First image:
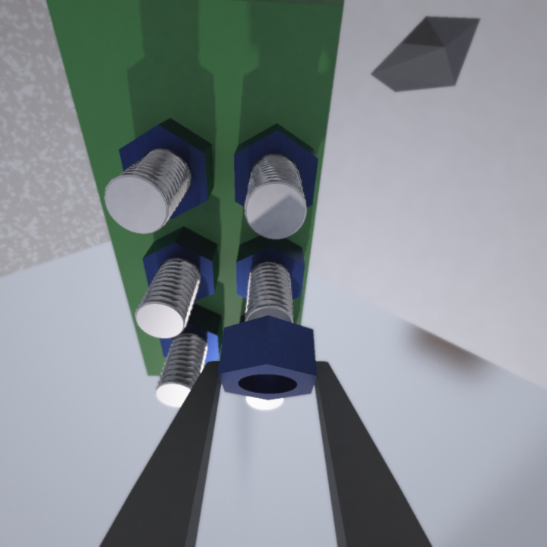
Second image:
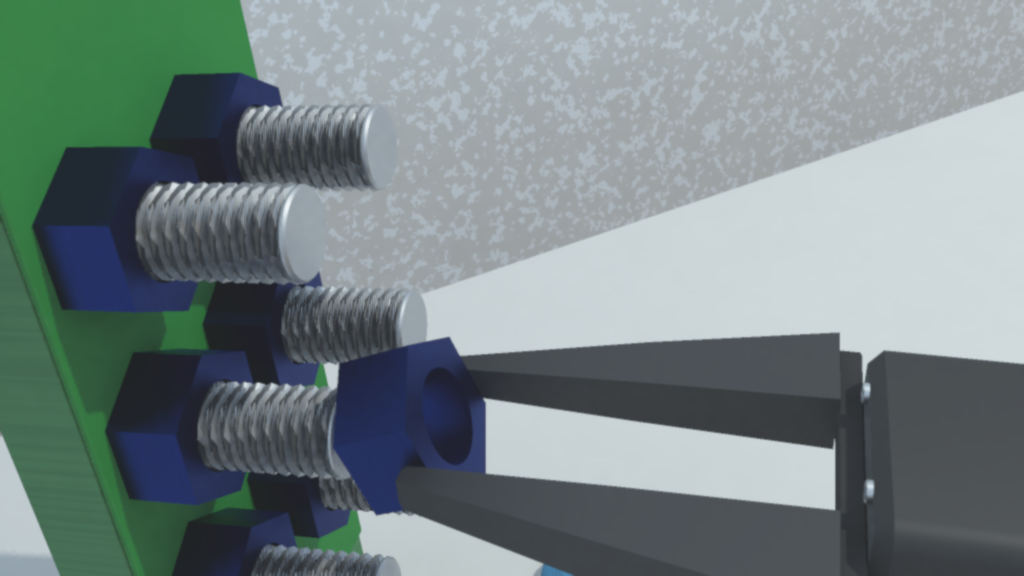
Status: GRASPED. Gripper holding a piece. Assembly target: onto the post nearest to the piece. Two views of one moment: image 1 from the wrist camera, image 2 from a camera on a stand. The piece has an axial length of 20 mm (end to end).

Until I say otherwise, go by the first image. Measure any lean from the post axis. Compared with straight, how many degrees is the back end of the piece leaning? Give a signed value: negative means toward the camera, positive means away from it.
+18°

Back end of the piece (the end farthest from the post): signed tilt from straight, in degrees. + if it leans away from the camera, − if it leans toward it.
18°

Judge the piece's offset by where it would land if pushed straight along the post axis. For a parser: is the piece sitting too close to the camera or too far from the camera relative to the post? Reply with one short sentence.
It is too far from the camera.
